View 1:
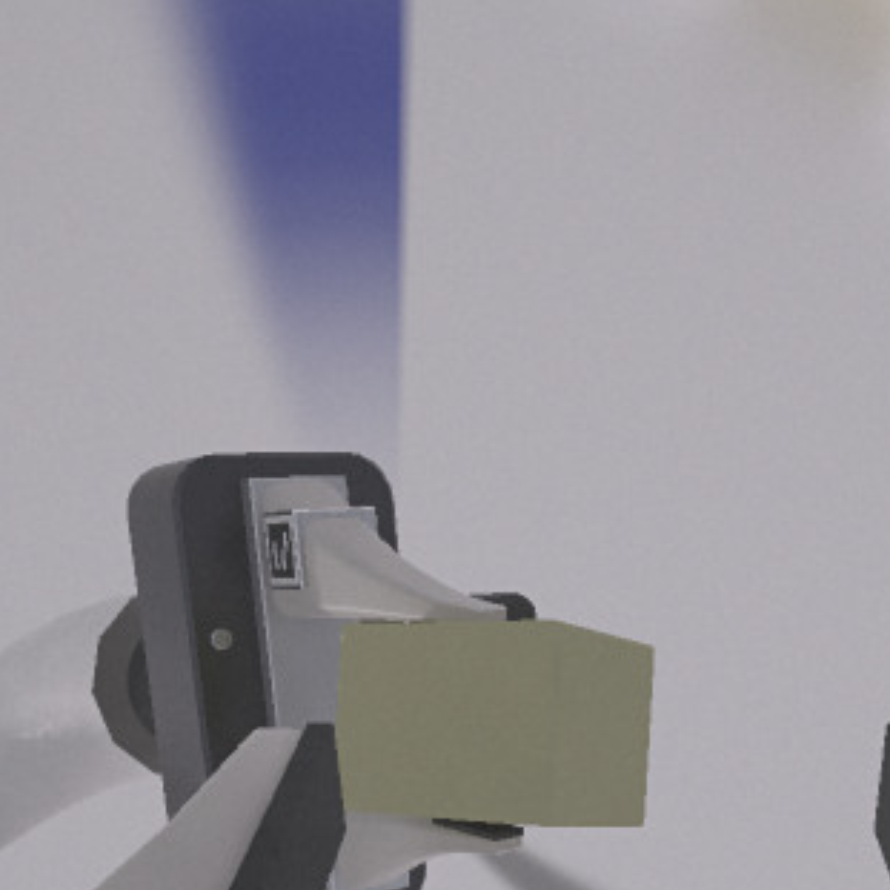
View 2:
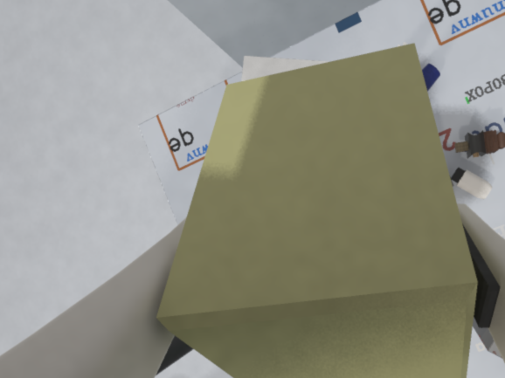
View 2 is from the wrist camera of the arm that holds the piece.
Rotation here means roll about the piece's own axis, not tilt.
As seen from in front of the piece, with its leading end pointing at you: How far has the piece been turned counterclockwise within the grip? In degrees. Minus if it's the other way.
-13
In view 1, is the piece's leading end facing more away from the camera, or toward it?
Toward
